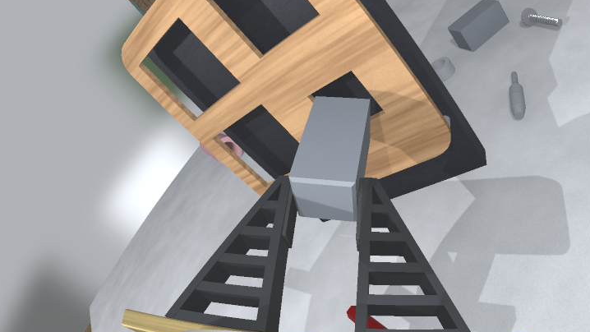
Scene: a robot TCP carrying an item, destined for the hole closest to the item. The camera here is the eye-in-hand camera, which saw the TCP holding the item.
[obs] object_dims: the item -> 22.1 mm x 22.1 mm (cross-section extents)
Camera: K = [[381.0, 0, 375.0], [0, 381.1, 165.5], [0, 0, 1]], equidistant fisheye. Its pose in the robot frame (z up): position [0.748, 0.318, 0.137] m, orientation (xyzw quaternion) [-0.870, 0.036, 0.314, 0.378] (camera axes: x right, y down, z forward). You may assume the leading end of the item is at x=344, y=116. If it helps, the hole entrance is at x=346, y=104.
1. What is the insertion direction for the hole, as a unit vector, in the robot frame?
[-0.04, 1.00, 0.00]

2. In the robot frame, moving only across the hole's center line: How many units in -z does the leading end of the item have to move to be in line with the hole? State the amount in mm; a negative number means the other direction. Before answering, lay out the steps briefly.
Move right ≈ -1.0 mm, along [0.60, 0.03, -0.80]
Move away from the camera ≈ -0.7 mm, along [-0.80, -0.04, -0.60]
z: -1.0 × -0.8 + -0.7 × -0.6 = 1.2 mm
So: -1.2

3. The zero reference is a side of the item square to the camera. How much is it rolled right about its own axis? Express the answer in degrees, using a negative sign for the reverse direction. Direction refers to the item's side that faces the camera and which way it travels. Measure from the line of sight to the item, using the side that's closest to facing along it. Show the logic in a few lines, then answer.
Across its tip, its midline runs from x=321, y=115 to x=367, y=118
Square to the camera, that would run from x=321, y=111 to x=367, y=122
So it's rolled about 13° left
So: -13

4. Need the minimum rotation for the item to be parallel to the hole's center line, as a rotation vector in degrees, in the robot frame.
[-4, 0, 0]

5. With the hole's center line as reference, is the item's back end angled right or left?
Right

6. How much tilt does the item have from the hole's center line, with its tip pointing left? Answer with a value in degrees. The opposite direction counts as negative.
3

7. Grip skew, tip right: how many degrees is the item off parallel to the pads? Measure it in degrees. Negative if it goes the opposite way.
4

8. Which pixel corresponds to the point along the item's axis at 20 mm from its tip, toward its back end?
x=336, y=150

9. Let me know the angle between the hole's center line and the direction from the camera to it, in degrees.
38

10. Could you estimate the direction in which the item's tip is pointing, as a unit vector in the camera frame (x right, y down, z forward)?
[0.10, -0.74, 0.67]

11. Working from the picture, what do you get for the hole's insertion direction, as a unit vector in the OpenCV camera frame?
[0.14, -0.70, 0.70]

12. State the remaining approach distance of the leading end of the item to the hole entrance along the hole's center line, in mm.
7.5 mm

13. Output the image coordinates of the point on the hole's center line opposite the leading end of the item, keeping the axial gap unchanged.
x=342, y=114

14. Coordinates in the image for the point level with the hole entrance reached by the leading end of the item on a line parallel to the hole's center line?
x=347, y=106

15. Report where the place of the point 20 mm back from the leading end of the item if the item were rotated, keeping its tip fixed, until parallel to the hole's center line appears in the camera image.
x=333, y=148
